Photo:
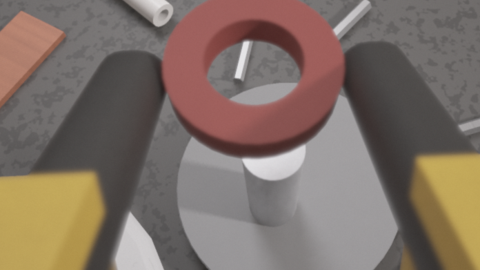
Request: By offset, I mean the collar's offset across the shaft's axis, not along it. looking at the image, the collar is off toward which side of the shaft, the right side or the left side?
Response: the left side

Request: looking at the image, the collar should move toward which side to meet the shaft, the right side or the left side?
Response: the right side

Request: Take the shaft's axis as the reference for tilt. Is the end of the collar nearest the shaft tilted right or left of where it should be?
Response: left

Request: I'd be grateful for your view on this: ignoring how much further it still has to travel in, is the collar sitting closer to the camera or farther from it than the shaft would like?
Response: closer
